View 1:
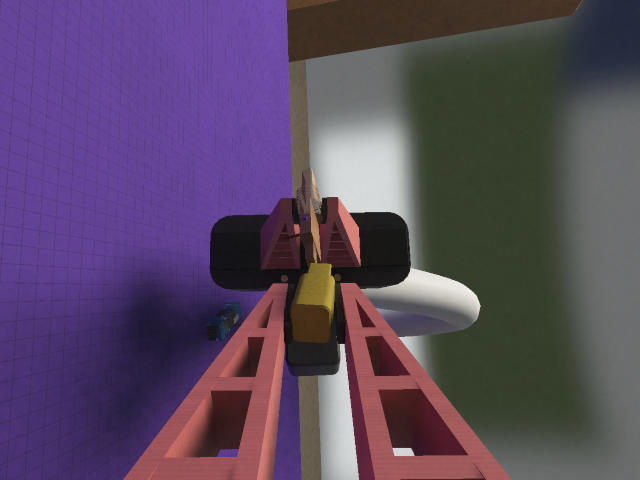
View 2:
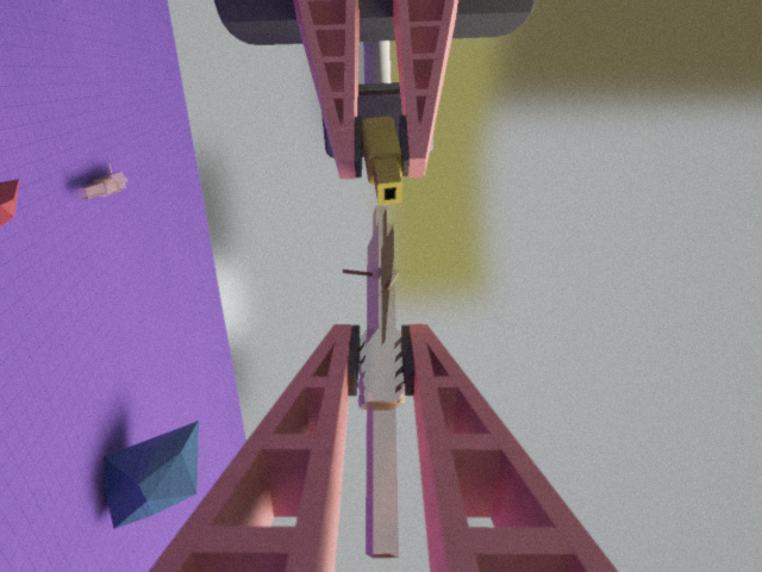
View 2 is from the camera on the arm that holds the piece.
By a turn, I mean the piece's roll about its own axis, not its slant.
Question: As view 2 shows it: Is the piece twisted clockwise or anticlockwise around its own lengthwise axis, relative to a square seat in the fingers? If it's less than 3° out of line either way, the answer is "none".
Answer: clockwise
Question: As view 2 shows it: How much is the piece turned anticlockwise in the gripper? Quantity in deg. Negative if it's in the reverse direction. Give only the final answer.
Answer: -15
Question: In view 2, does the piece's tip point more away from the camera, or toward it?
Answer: away
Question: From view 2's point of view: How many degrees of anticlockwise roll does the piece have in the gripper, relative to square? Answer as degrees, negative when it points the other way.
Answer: -15
